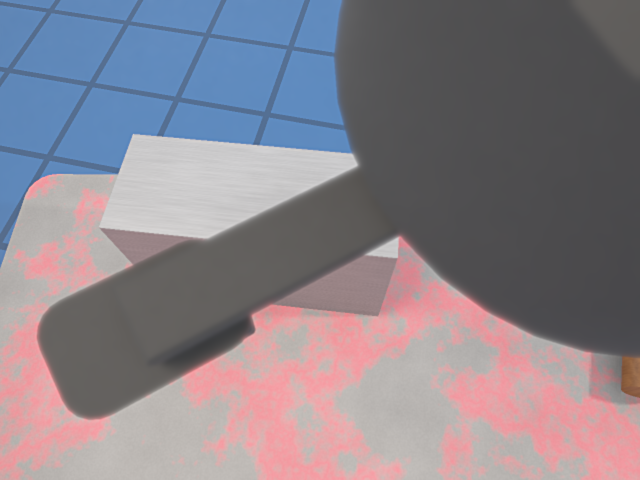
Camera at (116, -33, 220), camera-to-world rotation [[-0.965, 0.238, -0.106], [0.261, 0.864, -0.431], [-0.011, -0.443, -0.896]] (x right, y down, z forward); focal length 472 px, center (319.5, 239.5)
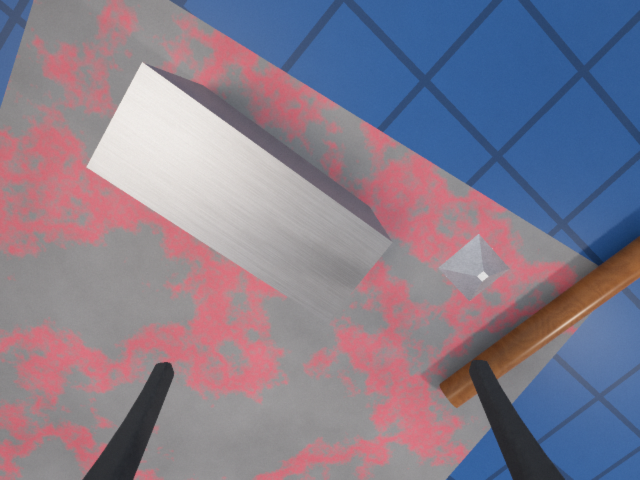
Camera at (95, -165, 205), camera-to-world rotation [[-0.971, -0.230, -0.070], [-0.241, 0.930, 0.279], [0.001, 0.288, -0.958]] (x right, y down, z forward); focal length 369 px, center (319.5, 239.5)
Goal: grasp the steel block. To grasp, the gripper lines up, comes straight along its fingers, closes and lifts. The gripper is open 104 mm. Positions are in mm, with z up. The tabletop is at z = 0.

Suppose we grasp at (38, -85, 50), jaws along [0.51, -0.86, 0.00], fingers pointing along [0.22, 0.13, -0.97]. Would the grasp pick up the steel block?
No.
